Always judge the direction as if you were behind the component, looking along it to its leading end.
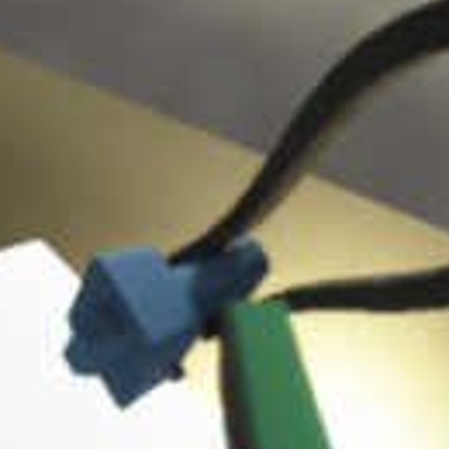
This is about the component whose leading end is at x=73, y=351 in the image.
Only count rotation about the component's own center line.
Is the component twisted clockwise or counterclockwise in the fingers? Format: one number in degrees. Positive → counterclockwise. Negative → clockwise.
-14
